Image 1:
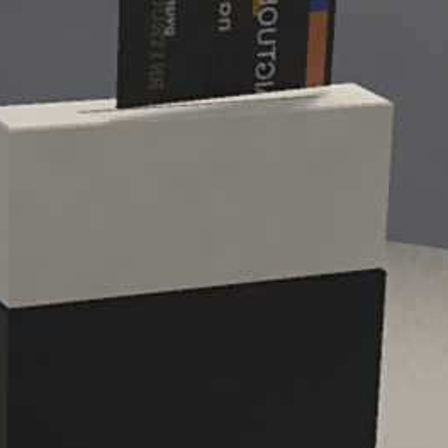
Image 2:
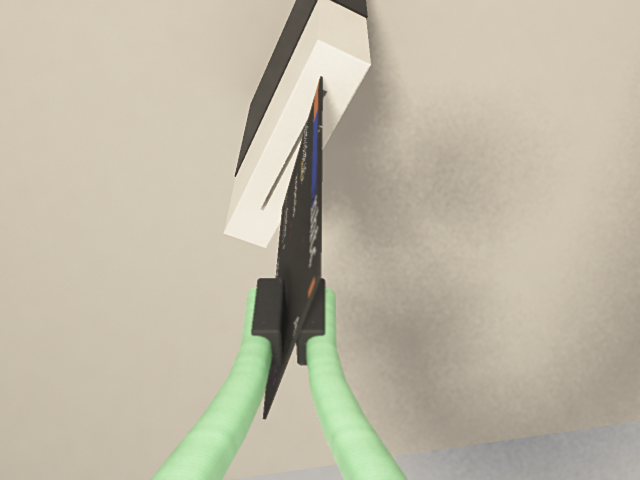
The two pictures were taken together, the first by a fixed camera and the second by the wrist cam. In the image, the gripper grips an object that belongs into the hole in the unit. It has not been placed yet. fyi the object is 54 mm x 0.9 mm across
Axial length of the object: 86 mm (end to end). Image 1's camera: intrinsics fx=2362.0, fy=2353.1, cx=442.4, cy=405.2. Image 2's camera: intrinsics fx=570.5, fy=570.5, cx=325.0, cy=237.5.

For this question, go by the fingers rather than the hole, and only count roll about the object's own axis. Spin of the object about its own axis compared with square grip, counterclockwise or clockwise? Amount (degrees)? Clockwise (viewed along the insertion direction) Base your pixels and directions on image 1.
clockwise, 15 degrees

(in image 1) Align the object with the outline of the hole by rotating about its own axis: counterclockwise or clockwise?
clockwise

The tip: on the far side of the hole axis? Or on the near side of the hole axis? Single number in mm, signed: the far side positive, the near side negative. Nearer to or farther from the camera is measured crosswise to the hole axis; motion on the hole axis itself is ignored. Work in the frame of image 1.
1

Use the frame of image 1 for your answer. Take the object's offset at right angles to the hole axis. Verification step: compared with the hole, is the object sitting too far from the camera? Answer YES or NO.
YES

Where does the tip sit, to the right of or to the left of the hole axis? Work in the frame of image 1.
right

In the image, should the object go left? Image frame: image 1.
Yes

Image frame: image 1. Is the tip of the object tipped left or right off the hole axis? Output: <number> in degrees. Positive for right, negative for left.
-1

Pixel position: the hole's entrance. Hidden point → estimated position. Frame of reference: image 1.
(200, 104)

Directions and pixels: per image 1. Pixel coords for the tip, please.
(226, 97)

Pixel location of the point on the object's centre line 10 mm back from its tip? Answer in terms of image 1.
(229, 49)

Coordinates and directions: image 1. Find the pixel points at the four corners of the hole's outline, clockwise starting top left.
(80, 111), (311, 95), (314, 97), (83, 112)

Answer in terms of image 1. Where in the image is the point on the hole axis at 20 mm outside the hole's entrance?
(203, 8)

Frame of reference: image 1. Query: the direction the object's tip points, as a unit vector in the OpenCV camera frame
[-0.08, 0.93, 0.36]

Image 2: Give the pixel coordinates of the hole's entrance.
(290, 155)

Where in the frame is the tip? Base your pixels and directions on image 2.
(300, 148)

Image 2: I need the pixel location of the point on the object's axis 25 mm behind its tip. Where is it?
(297, 193)

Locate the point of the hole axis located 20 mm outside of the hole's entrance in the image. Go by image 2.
(287, 191)

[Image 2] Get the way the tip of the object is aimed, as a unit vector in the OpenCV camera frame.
[0.00, -0.67, 0.75]

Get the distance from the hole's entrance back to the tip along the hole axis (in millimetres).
1 mm

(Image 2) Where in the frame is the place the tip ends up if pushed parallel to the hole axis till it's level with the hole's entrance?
(300, 145)

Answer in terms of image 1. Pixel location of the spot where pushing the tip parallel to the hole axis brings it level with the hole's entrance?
(226, 104)
